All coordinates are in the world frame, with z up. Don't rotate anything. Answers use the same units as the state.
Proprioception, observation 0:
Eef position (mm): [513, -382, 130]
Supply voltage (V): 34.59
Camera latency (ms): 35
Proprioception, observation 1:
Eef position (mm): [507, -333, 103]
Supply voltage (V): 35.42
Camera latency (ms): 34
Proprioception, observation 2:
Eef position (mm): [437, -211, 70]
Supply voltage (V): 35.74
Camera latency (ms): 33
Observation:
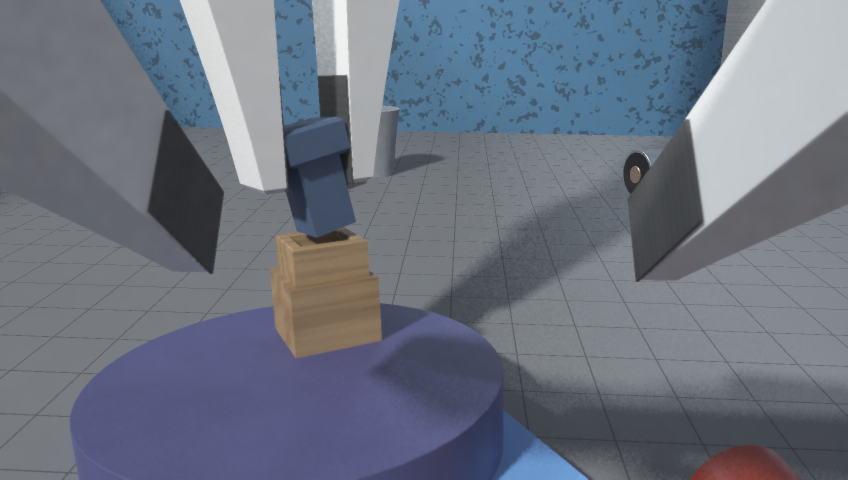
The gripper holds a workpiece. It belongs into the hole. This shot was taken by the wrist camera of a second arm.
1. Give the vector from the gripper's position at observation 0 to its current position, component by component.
[-76, 171, -60]
